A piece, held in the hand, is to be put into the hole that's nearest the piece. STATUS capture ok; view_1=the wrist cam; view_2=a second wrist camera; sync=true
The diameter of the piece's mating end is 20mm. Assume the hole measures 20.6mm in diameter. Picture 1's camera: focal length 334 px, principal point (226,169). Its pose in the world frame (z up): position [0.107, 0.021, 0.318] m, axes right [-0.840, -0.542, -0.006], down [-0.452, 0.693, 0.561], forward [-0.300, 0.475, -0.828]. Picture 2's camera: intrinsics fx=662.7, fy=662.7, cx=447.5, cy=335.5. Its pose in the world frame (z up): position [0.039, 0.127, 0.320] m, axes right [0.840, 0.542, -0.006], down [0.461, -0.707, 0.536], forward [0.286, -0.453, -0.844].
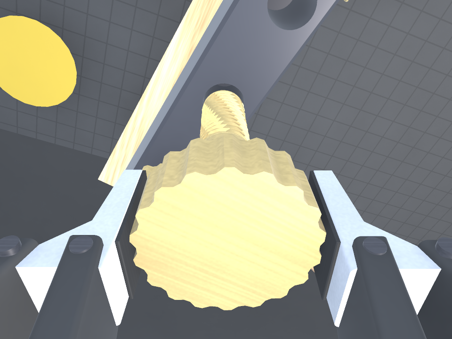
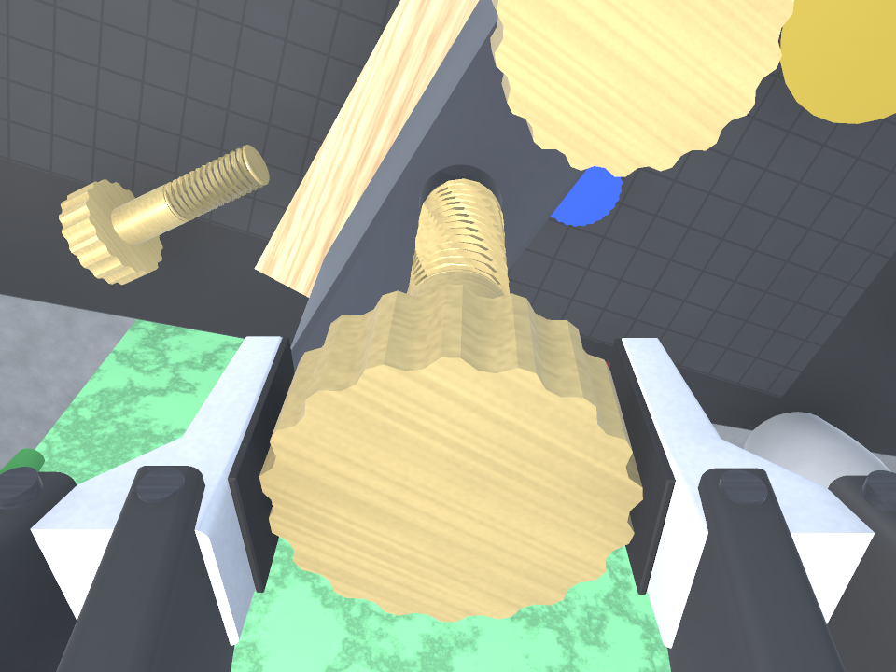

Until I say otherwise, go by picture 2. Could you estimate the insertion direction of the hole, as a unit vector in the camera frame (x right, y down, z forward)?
[0.01, -0.54, 0.84]

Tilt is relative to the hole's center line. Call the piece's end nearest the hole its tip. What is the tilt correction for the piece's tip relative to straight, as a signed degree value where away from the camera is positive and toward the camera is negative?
+2°

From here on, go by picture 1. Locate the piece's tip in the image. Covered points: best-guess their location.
(223,109)

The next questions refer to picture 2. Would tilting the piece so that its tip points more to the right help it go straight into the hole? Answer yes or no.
no

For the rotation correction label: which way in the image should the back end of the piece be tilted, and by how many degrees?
Right, 2°

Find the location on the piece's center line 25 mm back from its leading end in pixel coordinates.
(459,266)

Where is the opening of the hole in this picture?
(460,205)

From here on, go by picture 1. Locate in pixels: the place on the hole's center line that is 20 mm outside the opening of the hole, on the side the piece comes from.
(223,121)

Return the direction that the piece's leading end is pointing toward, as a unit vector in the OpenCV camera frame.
[-0.02, -0.54, 0.84]

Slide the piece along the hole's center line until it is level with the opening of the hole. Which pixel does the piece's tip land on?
(223,103)

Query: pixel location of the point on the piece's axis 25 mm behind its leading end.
(224,132)

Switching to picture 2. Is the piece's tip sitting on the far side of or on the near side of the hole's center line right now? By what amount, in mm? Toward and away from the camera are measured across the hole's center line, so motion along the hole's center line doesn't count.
0.2 mm to the far side

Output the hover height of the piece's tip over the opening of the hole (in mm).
7.1

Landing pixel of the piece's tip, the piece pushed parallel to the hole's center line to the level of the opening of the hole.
(461,206)

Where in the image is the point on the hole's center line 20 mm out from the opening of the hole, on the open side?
(461,238)

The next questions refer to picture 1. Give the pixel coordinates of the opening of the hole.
(223,103)

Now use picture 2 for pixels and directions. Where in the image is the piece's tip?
(461,217)

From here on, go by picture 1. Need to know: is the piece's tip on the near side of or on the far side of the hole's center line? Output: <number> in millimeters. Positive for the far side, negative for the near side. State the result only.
-0.2
